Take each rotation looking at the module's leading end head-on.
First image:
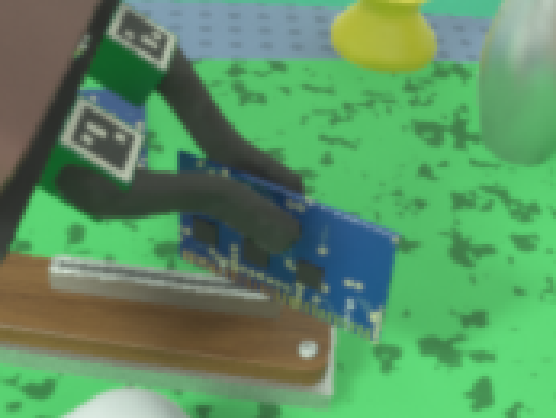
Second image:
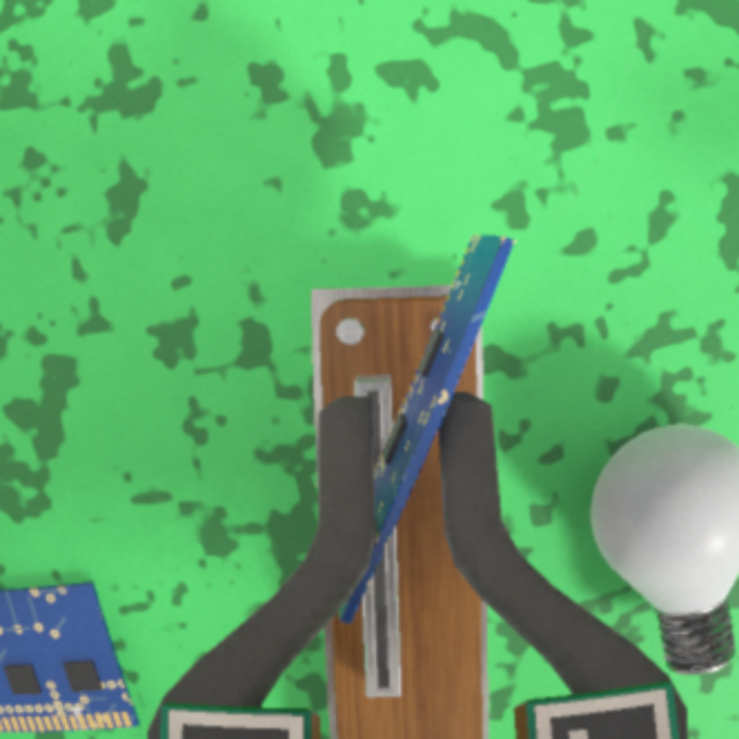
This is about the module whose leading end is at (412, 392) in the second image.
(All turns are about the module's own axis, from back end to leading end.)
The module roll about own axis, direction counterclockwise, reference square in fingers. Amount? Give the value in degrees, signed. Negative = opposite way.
24
